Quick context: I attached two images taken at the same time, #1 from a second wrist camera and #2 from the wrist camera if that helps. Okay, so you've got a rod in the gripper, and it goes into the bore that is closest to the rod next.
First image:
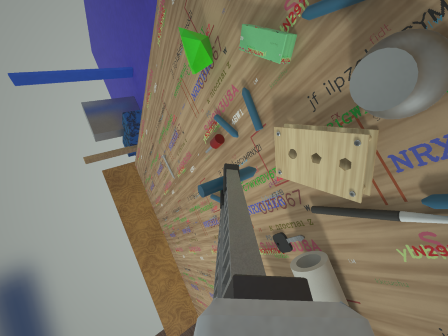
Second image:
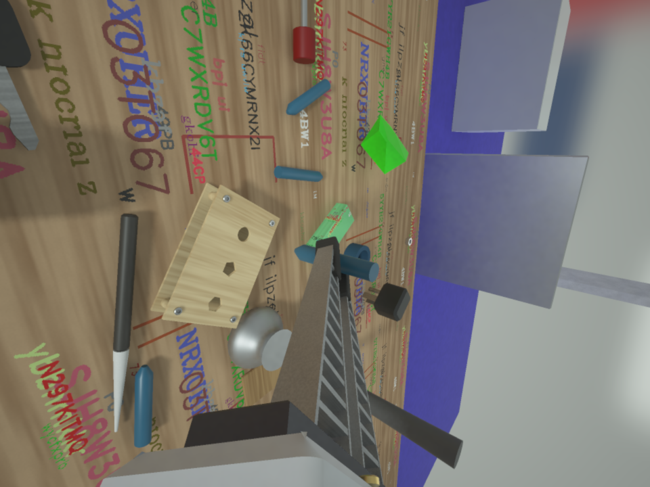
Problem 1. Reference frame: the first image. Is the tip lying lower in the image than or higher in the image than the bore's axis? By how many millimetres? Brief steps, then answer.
Tip at (255, 169), bore at (292, 153)
Gap along the axis ≈ 43.8 mm
Pushed straight in, it lands at (292, 153)
Its miss has a component of 0.0 px toward the top of the picture
Scale that way ≈ 1.18 px/mm
Offset = 0.0 / 1.18 = 0.0 mm
So: 0.0 mm
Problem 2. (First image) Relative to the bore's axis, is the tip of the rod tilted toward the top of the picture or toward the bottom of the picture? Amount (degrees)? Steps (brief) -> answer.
Tip at (255, 169)
30 mm back along its center line: (221, 183)
If it were straight, that would be at (222, 183)
The difference has a component of 0.7 px toward the top of the picture
At about 1.51 px/mm, that's 0.7 / 1.51 = 0.5 mm
Its back end leans asin(0.5 / 30) = 1° that way, so its tip points toward the bottom of the picture
So: 1° down
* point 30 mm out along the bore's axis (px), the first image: (267, 164)
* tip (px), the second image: (296, 250)
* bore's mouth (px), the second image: (244, 234)
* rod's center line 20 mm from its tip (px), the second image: (326, 259)
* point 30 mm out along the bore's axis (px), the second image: (278, 244)
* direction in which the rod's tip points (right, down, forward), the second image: [-0.79, -0.19, 0.58]
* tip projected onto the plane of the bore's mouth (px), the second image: (244, 235)
